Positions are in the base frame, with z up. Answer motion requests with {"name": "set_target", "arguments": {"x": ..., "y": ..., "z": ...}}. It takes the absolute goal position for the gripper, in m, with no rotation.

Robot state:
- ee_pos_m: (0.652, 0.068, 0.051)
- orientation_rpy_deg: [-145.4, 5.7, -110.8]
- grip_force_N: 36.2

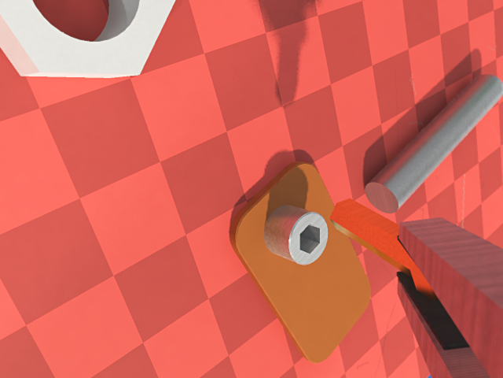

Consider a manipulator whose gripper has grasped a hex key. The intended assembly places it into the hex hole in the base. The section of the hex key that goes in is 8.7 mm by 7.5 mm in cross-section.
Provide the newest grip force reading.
36.2 N
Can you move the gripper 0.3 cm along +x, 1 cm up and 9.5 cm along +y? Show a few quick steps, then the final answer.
Now at (0.652, 0.068, 0.051)
Move by (0.003, 0.095, 0.010)
x: 0.652 + 0.003 = 0.655
y: 0.068 + 0.095 = 0.163
z: 0.051 + 0.010 = 0.061
Final answer: {"name": "set_target", "arguments": {"x": 0.655, "y": 0.163, "z": 0.061}}
